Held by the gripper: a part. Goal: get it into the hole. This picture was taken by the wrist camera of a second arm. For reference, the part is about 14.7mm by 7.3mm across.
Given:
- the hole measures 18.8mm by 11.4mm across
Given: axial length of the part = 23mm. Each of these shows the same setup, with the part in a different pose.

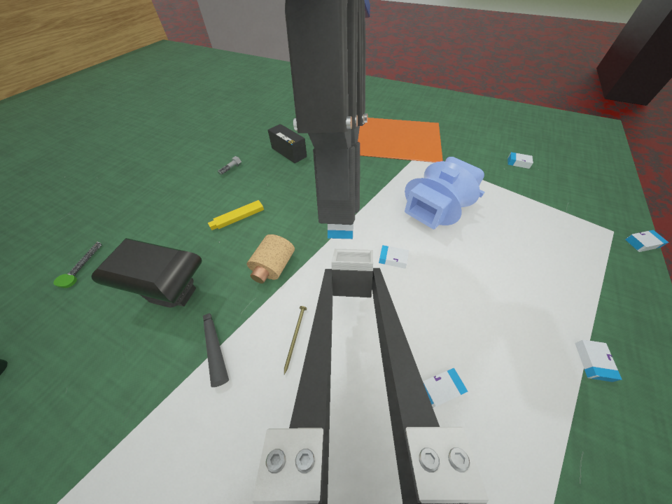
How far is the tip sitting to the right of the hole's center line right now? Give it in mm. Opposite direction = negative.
-7.1
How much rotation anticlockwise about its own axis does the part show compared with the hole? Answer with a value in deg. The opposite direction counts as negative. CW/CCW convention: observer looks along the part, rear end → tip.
2
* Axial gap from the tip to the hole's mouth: 7.5 mm

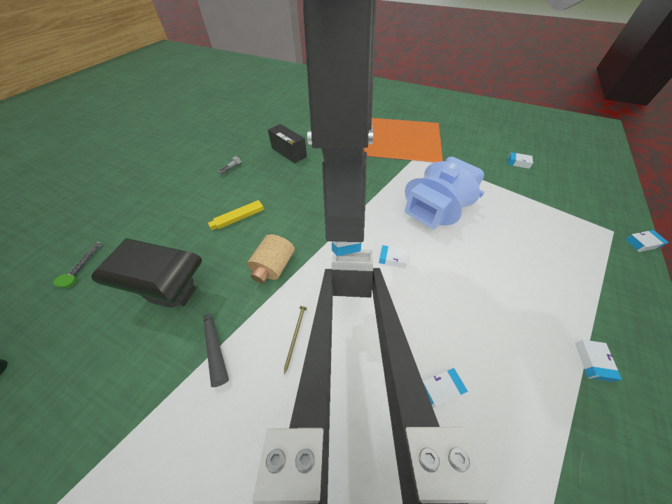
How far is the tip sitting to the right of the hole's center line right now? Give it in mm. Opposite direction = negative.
-3.9
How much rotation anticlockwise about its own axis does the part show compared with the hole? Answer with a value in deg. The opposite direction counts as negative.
31
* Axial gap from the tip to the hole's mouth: 3.9 mm

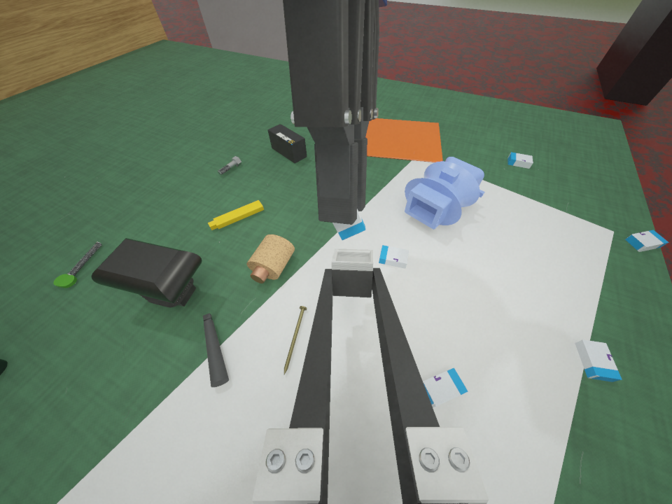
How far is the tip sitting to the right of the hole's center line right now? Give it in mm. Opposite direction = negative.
0.4
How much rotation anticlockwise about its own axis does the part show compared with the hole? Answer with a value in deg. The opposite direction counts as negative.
5
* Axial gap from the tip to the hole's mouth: 11.3 mm

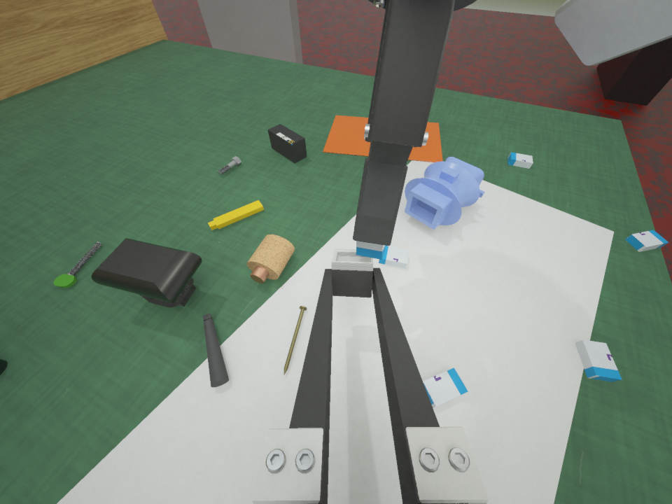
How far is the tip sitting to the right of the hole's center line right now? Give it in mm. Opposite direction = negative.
9.9
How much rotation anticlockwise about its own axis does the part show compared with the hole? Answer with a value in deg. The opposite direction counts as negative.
-15
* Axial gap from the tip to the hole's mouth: 1.5 mm
